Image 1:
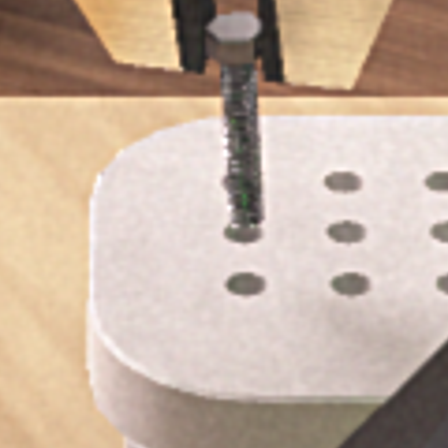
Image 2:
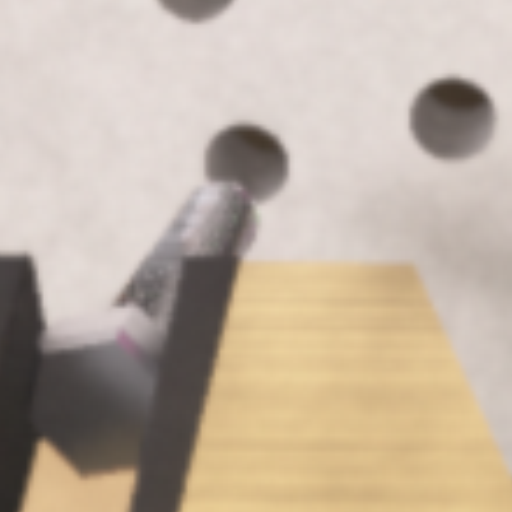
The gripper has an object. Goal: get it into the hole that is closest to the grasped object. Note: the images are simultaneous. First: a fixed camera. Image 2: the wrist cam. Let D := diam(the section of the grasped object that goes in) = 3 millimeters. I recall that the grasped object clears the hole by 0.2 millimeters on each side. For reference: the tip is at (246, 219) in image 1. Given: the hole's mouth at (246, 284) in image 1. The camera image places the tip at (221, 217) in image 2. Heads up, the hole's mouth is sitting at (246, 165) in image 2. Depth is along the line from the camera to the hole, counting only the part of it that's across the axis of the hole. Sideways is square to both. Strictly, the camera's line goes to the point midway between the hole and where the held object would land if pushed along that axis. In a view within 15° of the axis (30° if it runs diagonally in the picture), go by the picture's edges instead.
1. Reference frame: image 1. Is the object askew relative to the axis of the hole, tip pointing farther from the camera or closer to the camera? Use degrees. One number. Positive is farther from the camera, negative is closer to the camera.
-1

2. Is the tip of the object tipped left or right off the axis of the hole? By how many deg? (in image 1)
4° right

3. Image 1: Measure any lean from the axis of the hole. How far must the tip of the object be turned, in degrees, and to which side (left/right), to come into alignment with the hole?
4 degrees, left

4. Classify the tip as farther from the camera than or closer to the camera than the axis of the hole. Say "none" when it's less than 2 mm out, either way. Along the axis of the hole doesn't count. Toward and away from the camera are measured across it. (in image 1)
none
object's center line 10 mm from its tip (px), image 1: (240, 111)
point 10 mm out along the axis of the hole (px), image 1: (248, 178)
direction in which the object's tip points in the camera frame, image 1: [0.05, 0.90, 0.44]
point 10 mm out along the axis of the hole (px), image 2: (207, 250)
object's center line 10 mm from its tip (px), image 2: (158, 315)
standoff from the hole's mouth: 6.2 mm
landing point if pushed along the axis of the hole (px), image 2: (244, 166)
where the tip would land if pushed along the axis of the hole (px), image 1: (245, 284)

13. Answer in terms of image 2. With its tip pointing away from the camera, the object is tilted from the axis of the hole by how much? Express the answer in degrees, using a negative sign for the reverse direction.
-2

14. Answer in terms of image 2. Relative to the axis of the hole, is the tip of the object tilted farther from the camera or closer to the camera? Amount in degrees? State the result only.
2° closer
